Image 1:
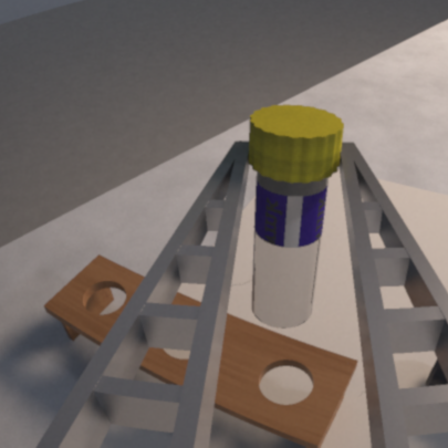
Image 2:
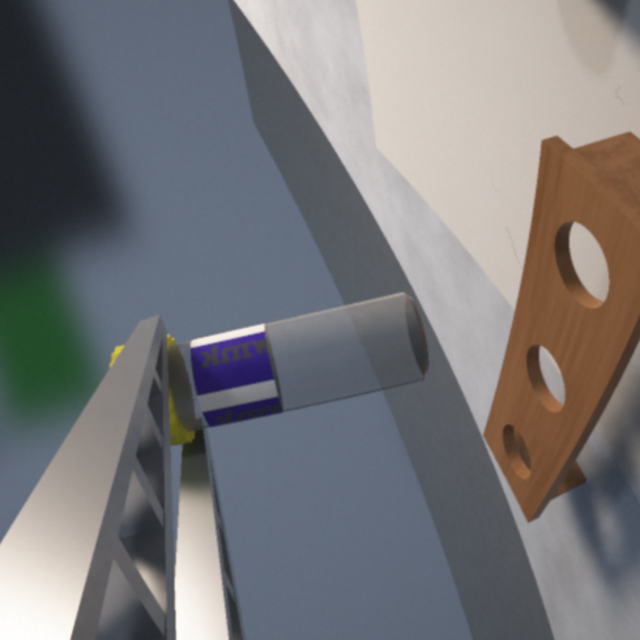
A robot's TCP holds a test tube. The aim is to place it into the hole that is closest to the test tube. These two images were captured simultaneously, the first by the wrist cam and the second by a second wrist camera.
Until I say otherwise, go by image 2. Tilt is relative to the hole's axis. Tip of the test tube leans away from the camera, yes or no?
No

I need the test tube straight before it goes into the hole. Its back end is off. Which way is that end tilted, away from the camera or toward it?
Away from the camera.

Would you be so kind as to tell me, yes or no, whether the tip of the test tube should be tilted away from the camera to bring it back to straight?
Yes

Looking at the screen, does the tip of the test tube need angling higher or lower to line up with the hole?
Higher

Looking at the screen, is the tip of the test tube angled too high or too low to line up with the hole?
Too low

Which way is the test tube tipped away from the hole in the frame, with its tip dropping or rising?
dropping

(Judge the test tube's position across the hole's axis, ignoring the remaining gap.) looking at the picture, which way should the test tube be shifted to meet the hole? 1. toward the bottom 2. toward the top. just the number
2

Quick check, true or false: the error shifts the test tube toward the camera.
False
